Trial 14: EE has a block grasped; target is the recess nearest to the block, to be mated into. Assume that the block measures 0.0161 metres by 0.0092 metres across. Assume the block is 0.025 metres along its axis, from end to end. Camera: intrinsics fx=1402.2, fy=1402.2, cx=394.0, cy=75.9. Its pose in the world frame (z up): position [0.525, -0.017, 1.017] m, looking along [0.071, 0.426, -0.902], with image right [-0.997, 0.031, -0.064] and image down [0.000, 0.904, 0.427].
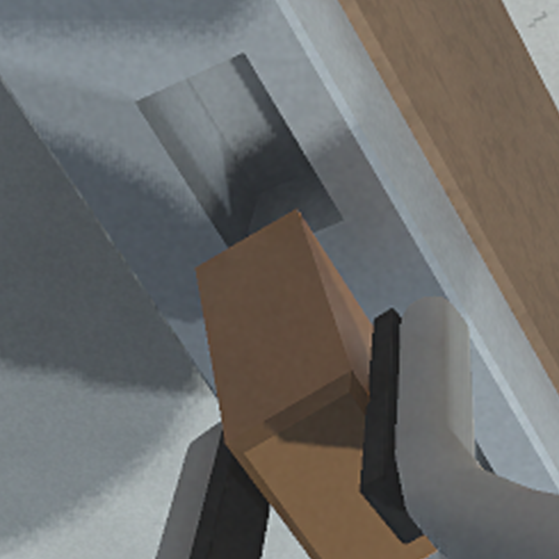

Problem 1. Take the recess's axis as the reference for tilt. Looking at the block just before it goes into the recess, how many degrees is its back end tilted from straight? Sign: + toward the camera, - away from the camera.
+8°

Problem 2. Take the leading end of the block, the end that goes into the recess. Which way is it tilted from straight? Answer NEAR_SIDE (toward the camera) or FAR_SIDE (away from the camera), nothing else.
FAR_SIDE

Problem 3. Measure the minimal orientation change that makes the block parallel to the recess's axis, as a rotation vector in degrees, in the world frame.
[-4, 16, 0]

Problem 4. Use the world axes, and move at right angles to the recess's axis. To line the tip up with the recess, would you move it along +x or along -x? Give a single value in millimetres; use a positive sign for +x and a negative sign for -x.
5.0

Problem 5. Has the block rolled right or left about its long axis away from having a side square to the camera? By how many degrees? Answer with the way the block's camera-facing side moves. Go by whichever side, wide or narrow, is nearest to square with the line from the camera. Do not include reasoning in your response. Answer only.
Left, 15 deg

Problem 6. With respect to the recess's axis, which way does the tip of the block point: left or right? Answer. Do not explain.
Left

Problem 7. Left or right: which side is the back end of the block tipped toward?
Right

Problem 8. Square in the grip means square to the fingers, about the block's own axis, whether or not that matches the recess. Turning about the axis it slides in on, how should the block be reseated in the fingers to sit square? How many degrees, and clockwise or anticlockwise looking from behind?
8 degrees anticlockwise

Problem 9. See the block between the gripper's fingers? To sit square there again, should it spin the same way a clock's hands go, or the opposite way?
It should spin the opposite way to a clock's hands, by 8°.

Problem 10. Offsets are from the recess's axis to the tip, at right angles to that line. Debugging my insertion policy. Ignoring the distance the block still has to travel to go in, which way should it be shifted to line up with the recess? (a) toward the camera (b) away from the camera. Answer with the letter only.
a

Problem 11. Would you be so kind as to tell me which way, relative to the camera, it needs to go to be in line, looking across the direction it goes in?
Toward the camera

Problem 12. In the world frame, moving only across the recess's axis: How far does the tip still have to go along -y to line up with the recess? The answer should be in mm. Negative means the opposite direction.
8.9
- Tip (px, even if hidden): (294, 307)
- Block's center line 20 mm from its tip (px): (337, 455)
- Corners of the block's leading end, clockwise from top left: (208, 265), (291, 216), (376, 347), (296, 393)
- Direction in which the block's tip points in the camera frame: [-0.21, -0.35, 0.91]
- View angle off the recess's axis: 30 deg
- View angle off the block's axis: 31 deg
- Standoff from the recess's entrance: 8.1 mm
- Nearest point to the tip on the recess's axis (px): (224, 211)
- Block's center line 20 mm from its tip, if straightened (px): (256, 476)
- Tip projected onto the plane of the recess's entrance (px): (306, 253)
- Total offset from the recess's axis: 10.2 mm
